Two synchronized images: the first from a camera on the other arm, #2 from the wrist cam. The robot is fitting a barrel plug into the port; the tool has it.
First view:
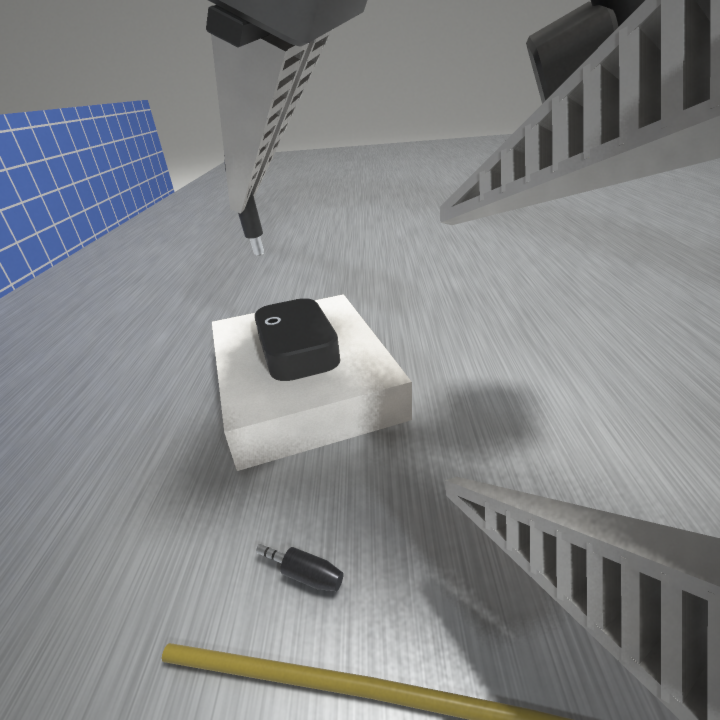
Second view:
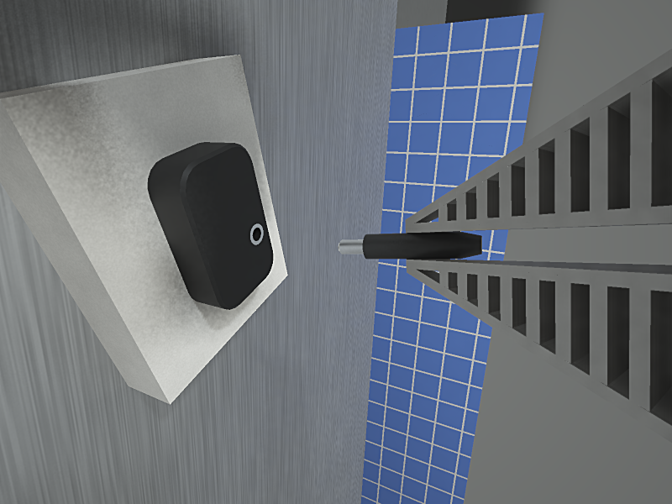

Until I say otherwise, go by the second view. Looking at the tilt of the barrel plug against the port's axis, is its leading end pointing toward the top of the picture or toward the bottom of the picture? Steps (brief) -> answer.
Leading end at x=340, y=247
50 mm back along its center line: x=478, y=244
If it were straight, that would be at x=476, y=267
The difference has a component of 23.0 px toward the top of the picture
At about 3.01 px/mm, that's 23.0 / 3.01 = 7.6 mm
Its rear end leans asin(7.6 / 50) = 9° that way, so its leading end points toward the bottom of the picture
=> down

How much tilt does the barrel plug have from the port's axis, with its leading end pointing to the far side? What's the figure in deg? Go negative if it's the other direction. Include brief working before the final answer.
If it were straight, the barrel plug would be seen about 67° from end-on
It's seen about 66° from end-on
Its rear end leans 67 - 66 = 1° to the near side, so its leading end points to the far side
=> 1
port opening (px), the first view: x=272, y=320
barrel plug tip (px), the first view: x=259, y=253
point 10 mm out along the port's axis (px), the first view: x=269, y=305
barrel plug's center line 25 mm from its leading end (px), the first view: x=246, y=207
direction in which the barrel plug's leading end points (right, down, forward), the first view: [0.09, 0.74, 0.67]
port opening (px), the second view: x=256, y=234
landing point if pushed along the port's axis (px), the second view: x=256, y=234
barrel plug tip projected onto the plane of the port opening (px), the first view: x=273, y=320
